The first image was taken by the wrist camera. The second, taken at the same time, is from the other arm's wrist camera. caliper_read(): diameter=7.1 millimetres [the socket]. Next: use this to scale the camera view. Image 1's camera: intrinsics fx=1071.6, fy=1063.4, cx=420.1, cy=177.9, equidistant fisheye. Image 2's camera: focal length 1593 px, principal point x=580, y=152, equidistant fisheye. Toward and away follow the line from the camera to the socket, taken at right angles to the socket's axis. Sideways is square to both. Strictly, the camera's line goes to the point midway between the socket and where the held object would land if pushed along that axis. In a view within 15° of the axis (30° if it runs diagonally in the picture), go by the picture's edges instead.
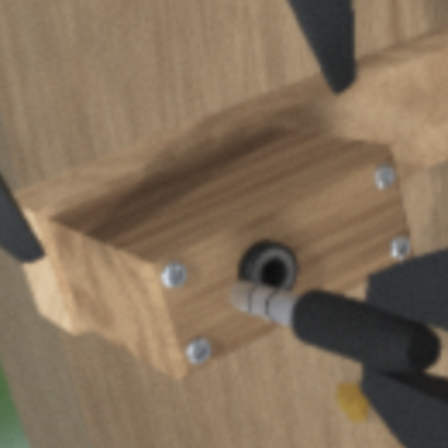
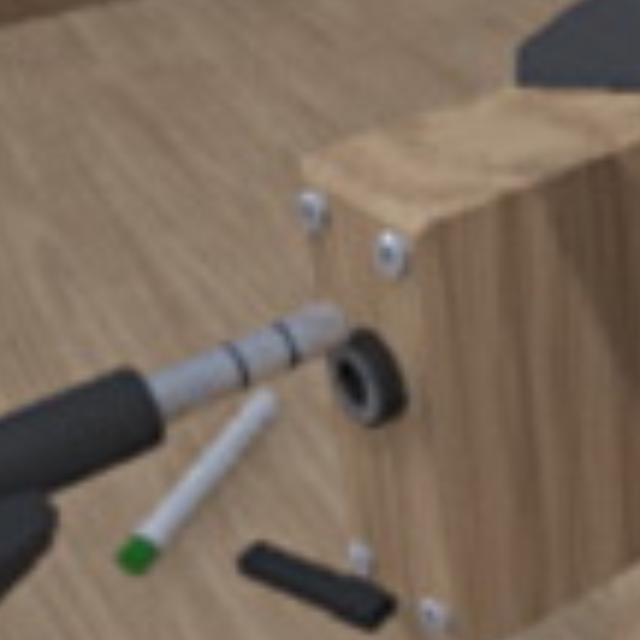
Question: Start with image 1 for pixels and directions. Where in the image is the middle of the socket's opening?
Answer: x=273, y=273
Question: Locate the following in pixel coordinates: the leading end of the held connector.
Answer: x=240, y=293
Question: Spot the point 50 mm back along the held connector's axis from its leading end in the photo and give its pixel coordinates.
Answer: x=376, y=335
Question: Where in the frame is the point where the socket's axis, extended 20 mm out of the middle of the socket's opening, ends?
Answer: x=329, y=293
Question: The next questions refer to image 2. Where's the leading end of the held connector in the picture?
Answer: x=339, y=322
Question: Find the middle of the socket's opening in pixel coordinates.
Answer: x=353, y=383
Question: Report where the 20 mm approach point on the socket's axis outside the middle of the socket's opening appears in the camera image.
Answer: x=220, y=441
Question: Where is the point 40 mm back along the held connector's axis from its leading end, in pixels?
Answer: x=67, y=438
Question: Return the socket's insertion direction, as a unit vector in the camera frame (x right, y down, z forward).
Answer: [0.75, -0.29, 0.59]
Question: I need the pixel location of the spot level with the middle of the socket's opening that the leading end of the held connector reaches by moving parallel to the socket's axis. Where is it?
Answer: x=342, y=321
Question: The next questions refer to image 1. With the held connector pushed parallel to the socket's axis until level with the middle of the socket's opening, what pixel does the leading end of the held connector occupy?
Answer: x=239, y=293
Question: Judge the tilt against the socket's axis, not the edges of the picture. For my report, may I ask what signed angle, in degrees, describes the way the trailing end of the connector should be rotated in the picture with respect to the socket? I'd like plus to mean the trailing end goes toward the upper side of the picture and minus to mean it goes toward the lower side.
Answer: -2°
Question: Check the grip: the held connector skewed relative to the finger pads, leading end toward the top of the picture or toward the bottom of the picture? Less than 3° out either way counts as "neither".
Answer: neither
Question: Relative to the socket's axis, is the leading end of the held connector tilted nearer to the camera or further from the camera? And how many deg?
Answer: further, 5°
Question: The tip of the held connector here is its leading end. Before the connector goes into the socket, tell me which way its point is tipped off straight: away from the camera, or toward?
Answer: Away
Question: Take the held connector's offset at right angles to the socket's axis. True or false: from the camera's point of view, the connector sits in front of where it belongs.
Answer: True
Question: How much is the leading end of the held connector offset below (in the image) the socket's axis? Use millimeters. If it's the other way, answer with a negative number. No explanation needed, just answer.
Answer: 6.5
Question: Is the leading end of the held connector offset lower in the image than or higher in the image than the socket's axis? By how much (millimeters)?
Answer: lower, 6.5 mm
